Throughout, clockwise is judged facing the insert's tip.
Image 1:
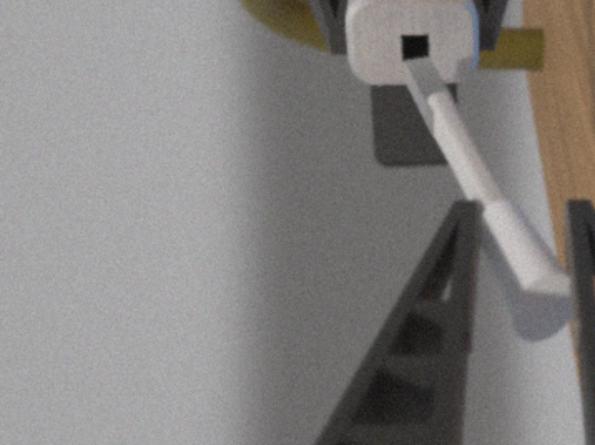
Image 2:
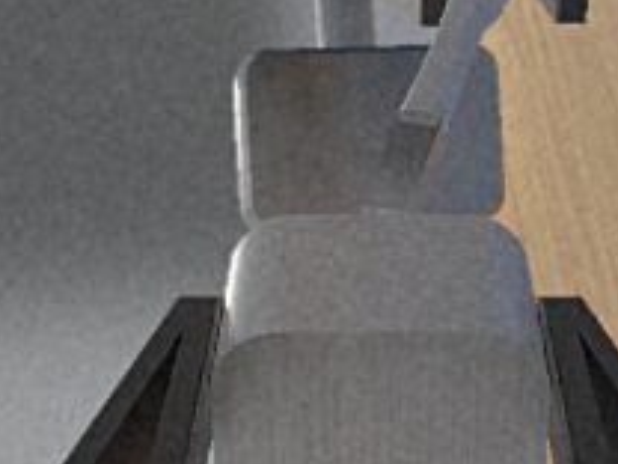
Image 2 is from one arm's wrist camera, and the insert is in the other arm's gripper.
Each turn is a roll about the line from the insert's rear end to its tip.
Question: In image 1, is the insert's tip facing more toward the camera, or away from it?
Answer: away
